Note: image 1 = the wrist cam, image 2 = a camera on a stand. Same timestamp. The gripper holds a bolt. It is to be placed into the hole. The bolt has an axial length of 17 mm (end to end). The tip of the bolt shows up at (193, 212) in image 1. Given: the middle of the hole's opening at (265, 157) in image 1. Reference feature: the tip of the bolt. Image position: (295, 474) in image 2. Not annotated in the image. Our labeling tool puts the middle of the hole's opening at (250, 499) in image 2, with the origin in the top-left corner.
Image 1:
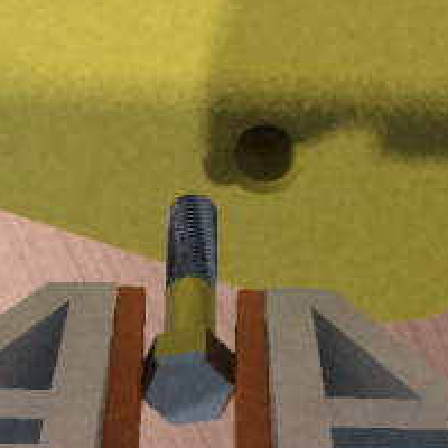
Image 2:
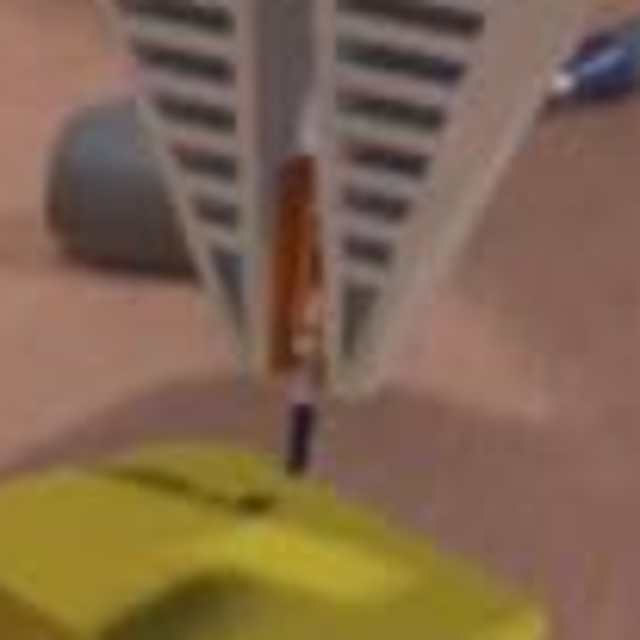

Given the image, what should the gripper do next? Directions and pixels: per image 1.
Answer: Tilt the bolt's tail end 7 degrees toward the viewer, pivoting on its tip. Shift the bolt 4.4 mm to the right and 2.1 mm toward the viewer. Then slide it straight in.
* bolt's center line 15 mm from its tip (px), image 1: (188, 371)
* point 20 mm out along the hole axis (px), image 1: (274, 321)
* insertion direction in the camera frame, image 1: [-0.01, -0.38, 0.92]
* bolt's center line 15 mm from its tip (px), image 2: (312, 343)
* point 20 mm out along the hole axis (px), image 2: (259, 330)
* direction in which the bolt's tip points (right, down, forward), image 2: [-0.06, 0.91, 0.42]
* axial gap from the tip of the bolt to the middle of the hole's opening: 3.4 mm
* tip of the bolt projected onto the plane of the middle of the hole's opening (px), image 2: (294, 502)
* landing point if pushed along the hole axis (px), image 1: (193, 188)
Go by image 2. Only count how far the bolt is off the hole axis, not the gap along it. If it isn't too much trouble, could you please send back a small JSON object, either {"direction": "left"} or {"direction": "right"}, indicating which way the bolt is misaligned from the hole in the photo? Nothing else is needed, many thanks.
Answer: {"direction": "right"}
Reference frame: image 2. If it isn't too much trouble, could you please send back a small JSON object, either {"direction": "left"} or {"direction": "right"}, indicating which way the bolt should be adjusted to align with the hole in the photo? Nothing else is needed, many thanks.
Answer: {"direction": "left"}
